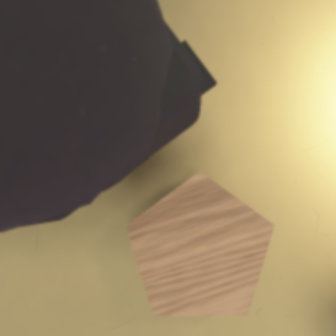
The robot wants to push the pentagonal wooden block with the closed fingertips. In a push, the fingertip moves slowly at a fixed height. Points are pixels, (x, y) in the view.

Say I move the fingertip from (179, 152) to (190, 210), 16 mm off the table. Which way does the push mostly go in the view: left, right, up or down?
down

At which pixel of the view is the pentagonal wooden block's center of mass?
(199, 246)

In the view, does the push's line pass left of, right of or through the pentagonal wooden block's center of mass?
Through it

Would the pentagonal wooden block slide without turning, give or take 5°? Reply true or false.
true
